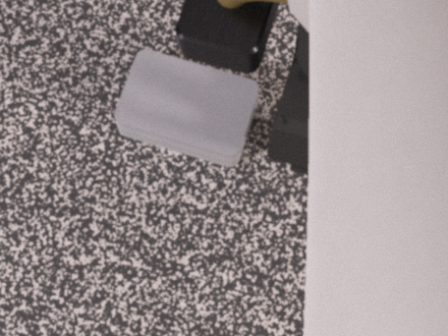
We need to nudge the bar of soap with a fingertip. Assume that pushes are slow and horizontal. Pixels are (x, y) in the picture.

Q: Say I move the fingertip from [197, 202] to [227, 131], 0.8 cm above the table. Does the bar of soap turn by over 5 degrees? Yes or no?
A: Yes
